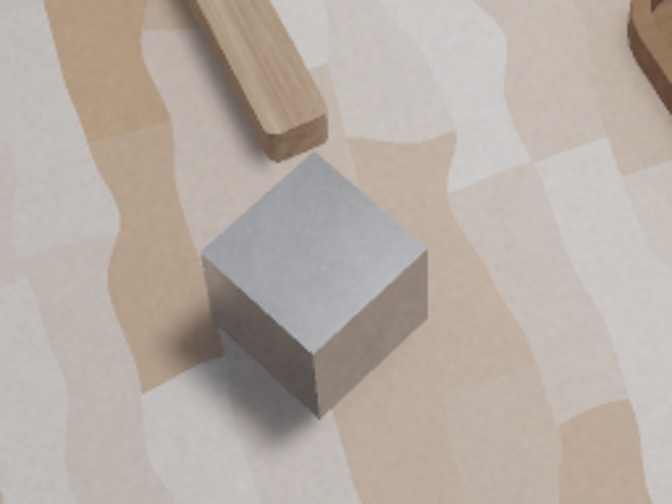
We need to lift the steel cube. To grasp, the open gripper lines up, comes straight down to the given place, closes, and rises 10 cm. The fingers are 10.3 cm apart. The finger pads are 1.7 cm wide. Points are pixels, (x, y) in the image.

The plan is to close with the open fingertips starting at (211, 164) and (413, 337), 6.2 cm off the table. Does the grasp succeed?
No.
